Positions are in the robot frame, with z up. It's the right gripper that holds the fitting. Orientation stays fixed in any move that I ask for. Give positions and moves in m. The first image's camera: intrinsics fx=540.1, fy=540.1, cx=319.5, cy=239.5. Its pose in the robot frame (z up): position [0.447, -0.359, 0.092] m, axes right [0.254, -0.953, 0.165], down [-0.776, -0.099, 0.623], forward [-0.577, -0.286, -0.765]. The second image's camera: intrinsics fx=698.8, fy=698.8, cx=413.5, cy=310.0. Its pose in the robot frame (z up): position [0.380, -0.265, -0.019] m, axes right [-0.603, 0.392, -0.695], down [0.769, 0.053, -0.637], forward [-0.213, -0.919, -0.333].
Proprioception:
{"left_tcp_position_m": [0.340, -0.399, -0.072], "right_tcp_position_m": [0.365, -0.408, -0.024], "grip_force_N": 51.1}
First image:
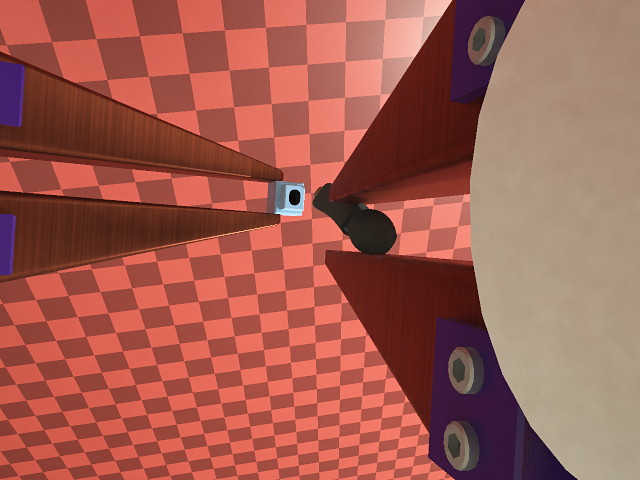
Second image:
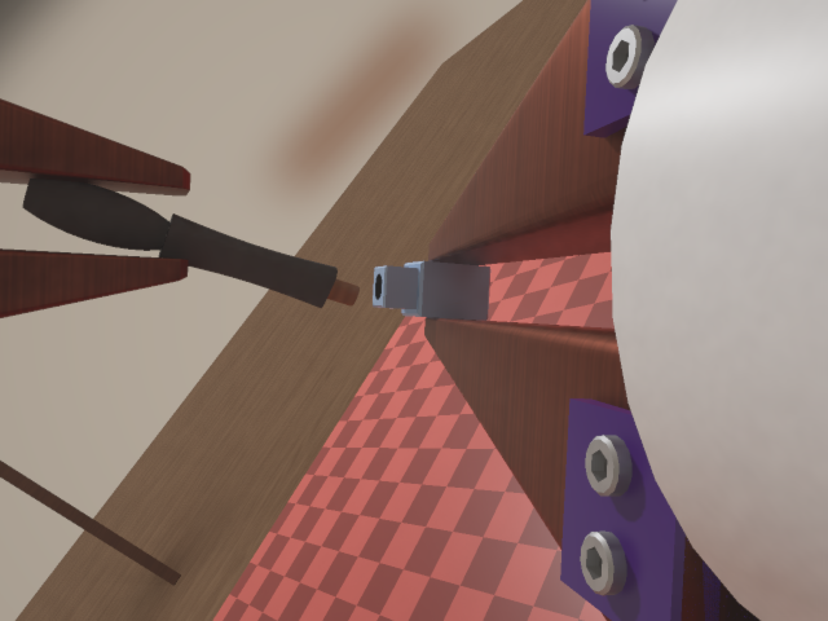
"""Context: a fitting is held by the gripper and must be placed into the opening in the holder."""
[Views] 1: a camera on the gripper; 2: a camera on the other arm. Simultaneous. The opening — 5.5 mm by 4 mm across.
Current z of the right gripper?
-0.024
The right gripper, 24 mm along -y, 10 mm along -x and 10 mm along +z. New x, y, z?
[0.355, -0.432, -0.014]
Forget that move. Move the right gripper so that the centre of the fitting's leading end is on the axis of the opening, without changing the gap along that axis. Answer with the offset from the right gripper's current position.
[-0.002, 0.008, 0.001]
